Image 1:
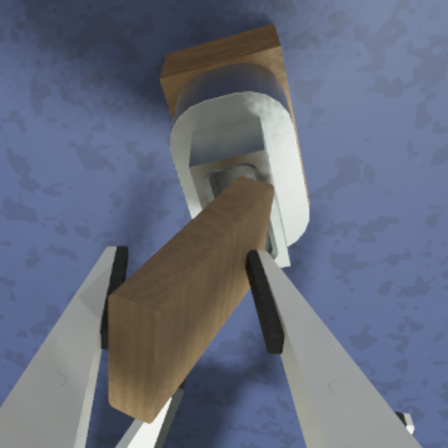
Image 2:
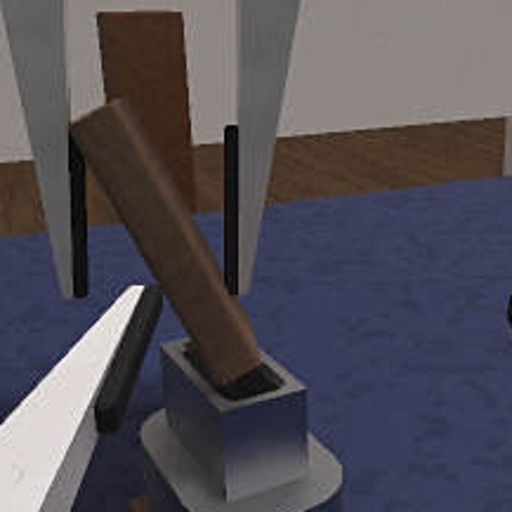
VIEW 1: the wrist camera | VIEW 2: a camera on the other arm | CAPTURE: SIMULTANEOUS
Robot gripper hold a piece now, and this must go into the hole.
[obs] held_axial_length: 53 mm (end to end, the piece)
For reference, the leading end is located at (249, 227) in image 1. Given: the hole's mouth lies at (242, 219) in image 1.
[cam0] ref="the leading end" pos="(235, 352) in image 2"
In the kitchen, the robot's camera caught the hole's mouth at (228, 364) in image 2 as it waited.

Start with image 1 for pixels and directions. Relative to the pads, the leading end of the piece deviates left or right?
right
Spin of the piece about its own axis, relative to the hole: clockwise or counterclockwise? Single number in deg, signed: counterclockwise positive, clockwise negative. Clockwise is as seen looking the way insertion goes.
-19
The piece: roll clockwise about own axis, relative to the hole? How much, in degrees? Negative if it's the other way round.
19
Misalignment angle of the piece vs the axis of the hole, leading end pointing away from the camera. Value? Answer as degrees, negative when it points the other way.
9
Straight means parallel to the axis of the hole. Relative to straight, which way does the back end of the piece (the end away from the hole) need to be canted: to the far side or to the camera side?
Far side
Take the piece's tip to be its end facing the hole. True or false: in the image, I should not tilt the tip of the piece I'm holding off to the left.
False
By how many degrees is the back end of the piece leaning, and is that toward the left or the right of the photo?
23°, toward the left.
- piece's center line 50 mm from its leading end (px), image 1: (140, 352)
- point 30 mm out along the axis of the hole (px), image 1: (247, 302)
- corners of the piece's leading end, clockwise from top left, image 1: (237, 174), (276, 184), (259, 277), (225, 265)
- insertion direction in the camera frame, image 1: [0.08, -0.58, 0.81]
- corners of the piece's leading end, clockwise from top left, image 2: (212, 341), (250, 321), (263, 365), (218, 388)
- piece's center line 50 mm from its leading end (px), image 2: (106, 124)
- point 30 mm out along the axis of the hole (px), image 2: (219, 220)
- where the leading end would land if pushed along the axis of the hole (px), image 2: (236, 365)
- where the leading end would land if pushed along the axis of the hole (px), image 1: (248, 221)
